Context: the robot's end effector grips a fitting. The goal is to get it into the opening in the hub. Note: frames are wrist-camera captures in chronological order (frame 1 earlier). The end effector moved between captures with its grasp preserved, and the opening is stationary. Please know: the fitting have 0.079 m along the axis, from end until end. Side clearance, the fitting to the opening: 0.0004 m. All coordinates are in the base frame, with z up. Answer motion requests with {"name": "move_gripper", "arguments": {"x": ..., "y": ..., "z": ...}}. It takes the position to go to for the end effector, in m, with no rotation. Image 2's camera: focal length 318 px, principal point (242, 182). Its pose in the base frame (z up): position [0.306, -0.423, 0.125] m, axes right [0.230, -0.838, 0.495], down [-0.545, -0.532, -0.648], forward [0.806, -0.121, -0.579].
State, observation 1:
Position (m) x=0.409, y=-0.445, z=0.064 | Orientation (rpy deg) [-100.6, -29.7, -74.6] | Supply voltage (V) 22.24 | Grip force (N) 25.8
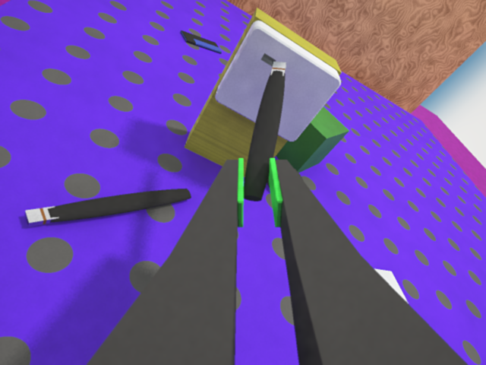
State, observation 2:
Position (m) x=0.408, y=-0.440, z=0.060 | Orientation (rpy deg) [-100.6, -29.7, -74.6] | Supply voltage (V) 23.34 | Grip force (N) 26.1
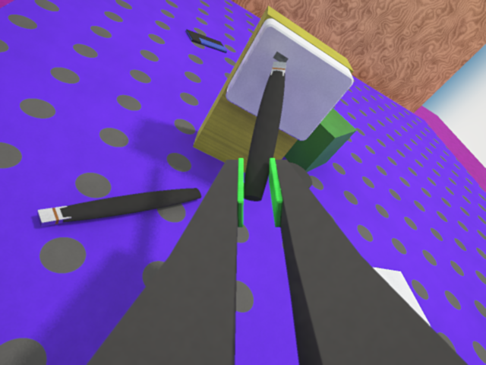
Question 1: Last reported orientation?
[-100.6, -29.7, -74.6]
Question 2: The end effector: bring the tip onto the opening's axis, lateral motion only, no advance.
{"name": "move_gripper", "arguments": {"x": 0.408, "y": -0.440, "z": 0.061}}
